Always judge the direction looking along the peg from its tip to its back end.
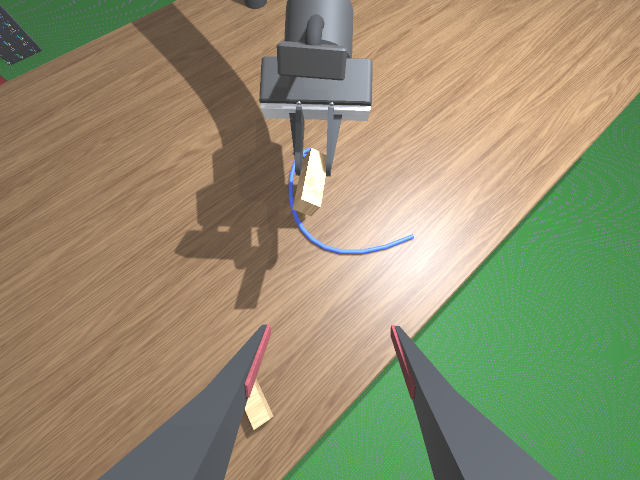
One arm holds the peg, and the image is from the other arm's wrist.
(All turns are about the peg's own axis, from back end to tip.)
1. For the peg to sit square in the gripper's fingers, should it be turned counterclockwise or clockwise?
counterclockwise

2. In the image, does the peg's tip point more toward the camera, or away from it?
toward
